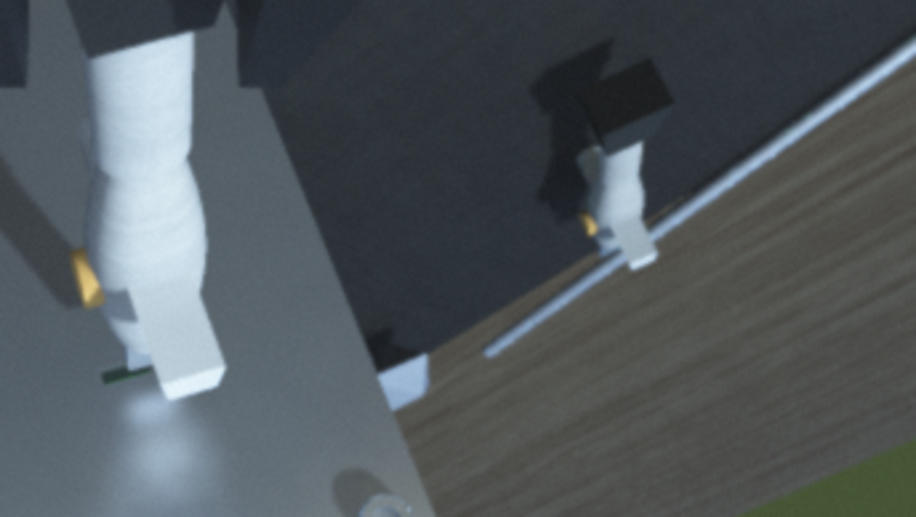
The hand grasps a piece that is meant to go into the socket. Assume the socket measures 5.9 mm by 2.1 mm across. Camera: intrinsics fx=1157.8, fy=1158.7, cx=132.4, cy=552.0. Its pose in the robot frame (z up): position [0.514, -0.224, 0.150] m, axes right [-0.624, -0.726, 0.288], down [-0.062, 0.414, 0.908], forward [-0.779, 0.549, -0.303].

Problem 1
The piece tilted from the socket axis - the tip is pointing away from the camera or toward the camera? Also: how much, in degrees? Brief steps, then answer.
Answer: If it were straight, the piece would be seen about 27° from end-on
It's seen about 27° from end-on
Its tail end leans 27 - 27 = 0°
Final answer: 0°

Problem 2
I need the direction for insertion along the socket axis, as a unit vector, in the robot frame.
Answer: [-0.78, 0.62, 0.00]

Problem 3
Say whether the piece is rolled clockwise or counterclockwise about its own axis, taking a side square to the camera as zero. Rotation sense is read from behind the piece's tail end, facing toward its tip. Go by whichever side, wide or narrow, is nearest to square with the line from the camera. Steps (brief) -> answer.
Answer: Across its tip, its midline runs from (126,366) to (171,353)
Square to the camera, that would run from (125,360) to (173,358)
So it's rolled about 15° counterclockwise
Final answer: counterclockwise

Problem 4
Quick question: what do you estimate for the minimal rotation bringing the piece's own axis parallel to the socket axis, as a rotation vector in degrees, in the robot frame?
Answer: [0, 0, 0]

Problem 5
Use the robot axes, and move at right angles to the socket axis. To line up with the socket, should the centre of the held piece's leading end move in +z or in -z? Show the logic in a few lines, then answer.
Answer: Move right ≈ -2.6 mm, along [-0.61, -0.76, 0.23]
Move away from the camera ≈ 1.0 mm, along [-0.14, -0.18, -0.97]
z: -2.6 × 0.23 + 1.0 × -0.97 = -1.6 mm
Final answer: -z

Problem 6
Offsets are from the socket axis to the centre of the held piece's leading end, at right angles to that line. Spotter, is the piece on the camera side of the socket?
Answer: Yes

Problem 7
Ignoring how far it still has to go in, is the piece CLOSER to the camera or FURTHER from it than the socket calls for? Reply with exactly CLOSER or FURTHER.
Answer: CLOSER
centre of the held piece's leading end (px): (149,359)
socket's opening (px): (126,370)
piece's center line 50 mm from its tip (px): (136,15)
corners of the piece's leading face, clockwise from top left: (125,360), (170,347), (173,358), (128,371)
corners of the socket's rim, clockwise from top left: (99,369), (148,355), (154,371), (104,385)
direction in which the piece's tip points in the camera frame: [0.03, 0.31, 0.95]
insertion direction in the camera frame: [0.03, 0.31, 0.95]
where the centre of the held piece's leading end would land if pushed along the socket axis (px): (150,376)
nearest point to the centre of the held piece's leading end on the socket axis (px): (125,352)
